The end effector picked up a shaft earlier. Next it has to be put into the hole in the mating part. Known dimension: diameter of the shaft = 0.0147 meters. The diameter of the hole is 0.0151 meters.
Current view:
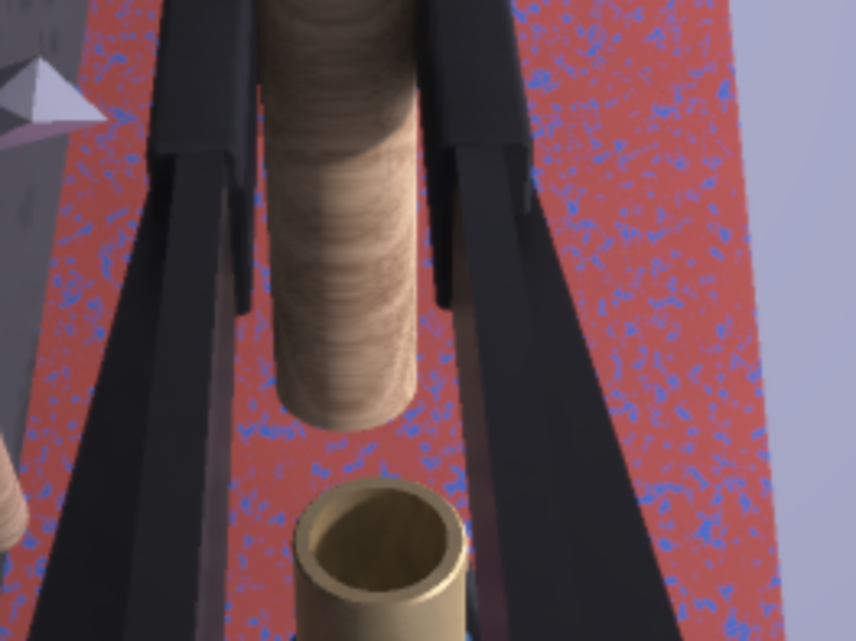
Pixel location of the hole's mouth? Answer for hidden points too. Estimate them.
[379, 537]

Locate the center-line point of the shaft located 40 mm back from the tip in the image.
[337, 62]

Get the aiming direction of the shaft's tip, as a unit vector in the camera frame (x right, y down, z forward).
[0.02, 0.88, 0.48]

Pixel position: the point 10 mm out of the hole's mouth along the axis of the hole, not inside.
[378, 470]

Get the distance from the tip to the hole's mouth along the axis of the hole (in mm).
21.3 mm

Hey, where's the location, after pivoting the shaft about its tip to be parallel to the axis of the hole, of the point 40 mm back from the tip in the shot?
[337, 62]

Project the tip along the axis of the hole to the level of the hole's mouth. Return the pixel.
[349, 537]

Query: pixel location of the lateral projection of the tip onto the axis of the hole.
[377, 389]

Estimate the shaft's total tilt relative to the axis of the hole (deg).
0.0 degrees
